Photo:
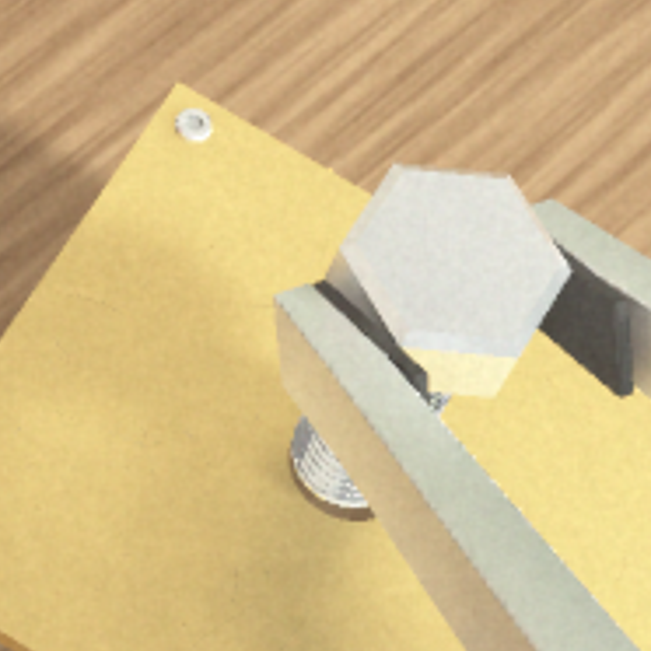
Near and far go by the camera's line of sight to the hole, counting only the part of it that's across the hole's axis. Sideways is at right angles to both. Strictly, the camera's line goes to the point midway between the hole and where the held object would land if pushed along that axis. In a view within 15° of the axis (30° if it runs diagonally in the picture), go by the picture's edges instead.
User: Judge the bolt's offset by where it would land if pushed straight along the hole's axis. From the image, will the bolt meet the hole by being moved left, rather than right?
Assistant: No
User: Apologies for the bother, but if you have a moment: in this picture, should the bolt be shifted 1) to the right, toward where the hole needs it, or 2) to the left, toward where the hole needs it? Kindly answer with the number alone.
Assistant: 1
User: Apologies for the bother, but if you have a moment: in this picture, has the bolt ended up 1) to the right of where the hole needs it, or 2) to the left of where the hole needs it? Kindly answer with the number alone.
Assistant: 2
